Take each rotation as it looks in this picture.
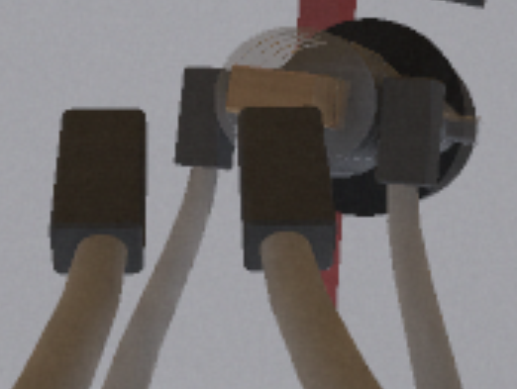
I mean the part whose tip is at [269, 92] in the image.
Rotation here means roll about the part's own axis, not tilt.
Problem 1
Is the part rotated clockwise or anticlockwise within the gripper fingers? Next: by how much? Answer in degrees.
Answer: clockwise, 4 degrees
